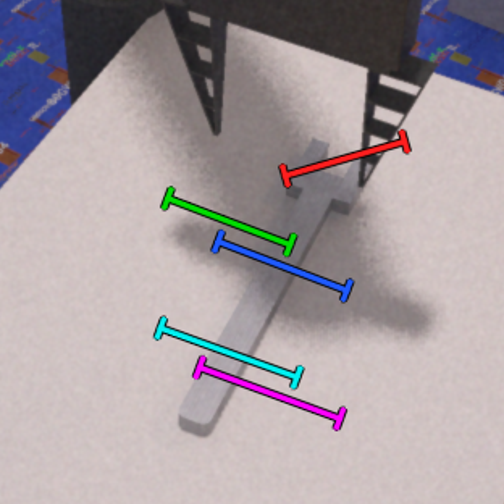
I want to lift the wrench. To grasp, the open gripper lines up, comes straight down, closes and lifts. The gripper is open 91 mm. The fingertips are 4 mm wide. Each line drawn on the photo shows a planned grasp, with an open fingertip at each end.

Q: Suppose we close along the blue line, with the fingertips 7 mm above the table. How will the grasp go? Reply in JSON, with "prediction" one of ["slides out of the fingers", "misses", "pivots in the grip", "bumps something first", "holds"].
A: {"prediction": "holds"}
